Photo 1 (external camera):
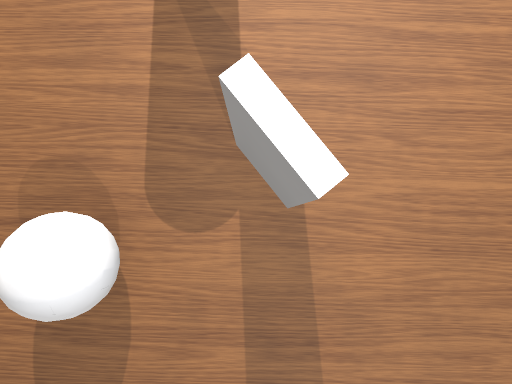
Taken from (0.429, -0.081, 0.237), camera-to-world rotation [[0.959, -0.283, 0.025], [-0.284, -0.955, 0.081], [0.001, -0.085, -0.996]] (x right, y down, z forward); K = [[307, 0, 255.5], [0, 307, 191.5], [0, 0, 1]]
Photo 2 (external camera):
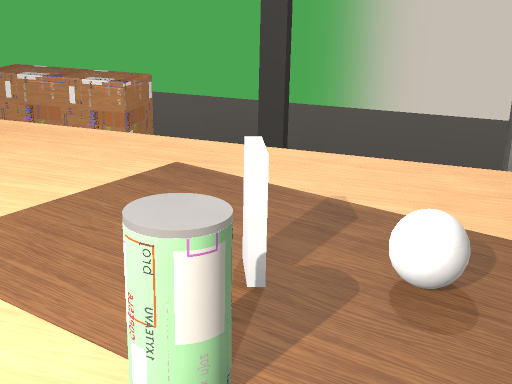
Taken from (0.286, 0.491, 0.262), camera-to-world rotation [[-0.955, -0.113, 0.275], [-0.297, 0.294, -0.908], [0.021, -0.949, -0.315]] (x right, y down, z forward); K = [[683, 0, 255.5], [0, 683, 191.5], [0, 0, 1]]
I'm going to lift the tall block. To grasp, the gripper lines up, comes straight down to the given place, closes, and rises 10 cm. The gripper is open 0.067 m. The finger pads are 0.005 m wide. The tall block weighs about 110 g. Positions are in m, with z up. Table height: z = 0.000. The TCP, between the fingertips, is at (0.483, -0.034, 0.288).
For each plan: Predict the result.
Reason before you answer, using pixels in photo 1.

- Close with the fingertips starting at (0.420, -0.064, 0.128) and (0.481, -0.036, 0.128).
Open fingertips: (216, 180) and (353, 62)
Their height above the table: 0.128 m
Way in: clear.
Between the pads: nothing. They close 0.011 m short of it.
Answer: The fingers miss it, and close on air.
